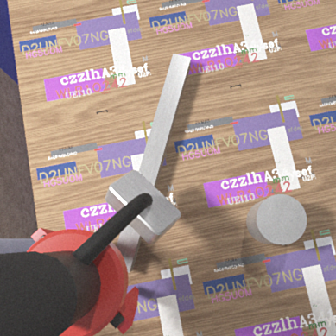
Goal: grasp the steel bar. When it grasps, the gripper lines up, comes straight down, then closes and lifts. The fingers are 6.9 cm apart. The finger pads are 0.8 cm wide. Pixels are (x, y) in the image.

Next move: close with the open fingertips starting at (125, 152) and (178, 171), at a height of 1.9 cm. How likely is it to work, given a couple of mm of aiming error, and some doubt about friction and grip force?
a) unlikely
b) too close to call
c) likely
b
